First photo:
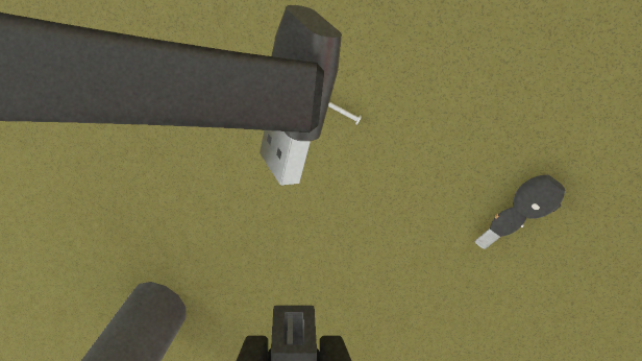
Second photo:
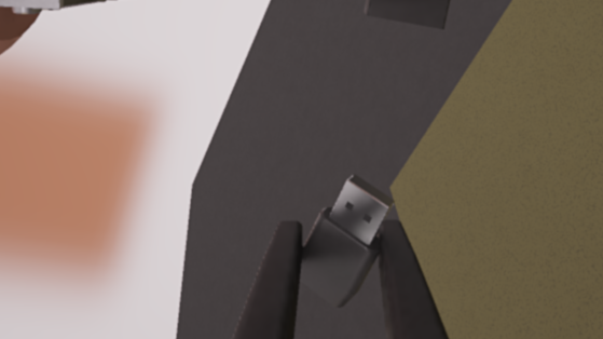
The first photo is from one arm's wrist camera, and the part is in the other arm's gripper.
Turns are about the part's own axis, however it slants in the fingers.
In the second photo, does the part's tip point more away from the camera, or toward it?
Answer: Toward
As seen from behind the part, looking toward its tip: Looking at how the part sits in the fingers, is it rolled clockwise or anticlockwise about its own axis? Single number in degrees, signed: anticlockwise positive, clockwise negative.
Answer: 28
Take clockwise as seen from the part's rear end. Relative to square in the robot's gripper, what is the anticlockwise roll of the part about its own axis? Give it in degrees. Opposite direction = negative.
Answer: 28
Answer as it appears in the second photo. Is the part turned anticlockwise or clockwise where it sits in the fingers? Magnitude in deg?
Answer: 28 deg clockwise
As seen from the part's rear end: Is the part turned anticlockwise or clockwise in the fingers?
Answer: Anticlockwise
